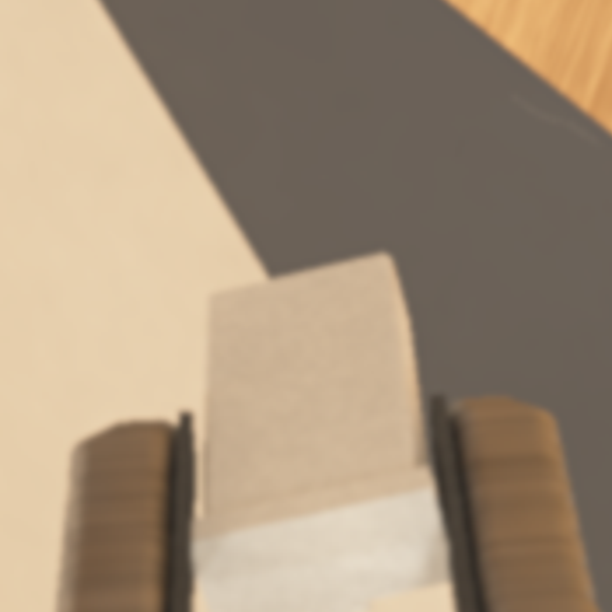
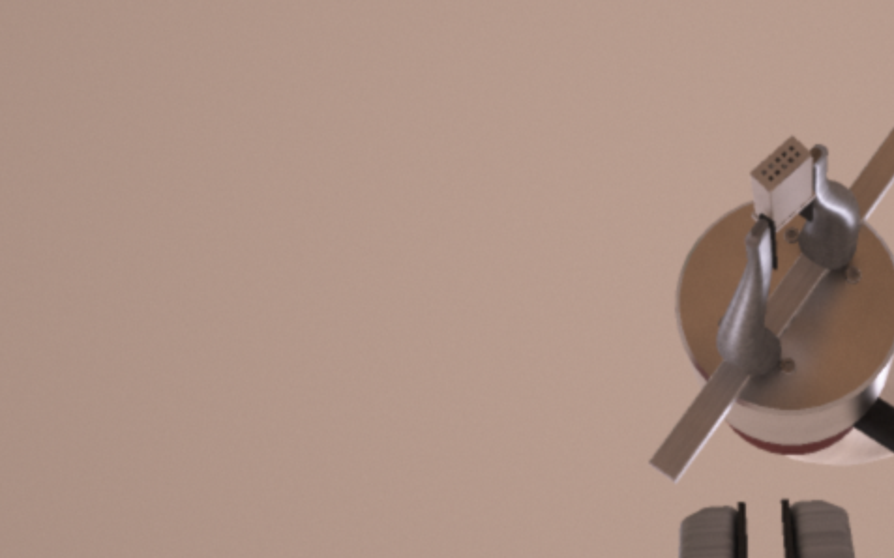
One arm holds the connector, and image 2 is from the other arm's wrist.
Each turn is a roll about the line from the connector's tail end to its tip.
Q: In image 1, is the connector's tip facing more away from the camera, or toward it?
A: away
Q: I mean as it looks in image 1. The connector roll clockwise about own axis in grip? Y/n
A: no
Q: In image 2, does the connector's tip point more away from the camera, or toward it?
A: toward
